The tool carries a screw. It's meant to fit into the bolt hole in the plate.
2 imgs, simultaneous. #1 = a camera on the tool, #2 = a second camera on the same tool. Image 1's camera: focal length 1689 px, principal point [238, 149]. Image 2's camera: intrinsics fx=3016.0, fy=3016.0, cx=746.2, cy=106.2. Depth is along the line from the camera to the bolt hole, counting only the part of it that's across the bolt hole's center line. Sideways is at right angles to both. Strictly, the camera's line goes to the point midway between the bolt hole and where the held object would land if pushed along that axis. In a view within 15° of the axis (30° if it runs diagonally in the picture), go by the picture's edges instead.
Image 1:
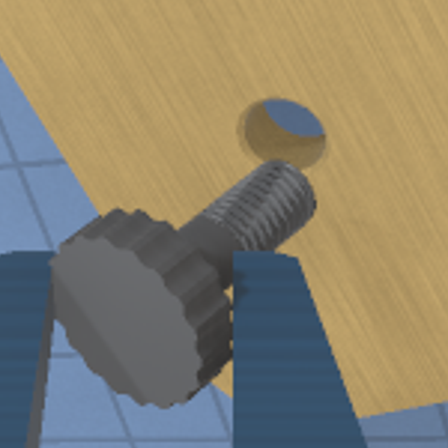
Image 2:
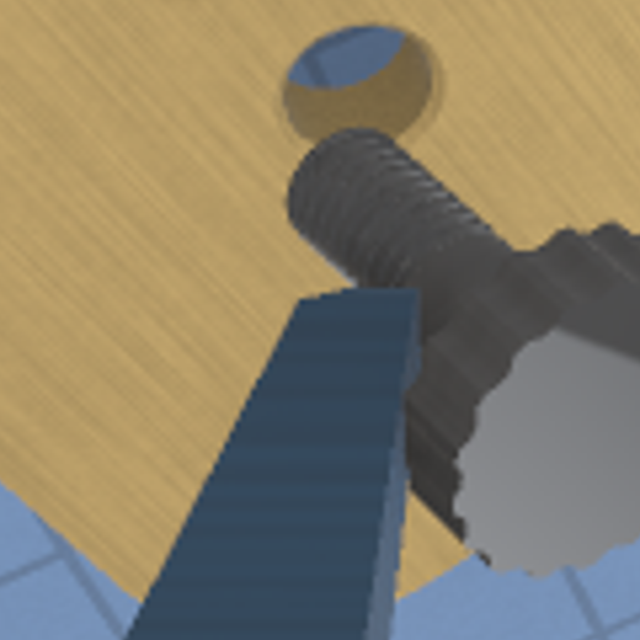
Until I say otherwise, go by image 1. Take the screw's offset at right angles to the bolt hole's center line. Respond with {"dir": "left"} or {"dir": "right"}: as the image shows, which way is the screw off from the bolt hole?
{"dir": "right"}

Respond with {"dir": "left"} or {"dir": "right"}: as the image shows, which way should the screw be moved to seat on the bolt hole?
{"dir": "left"}

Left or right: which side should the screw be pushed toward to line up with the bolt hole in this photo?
left

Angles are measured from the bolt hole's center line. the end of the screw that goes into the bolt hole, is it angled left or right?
right
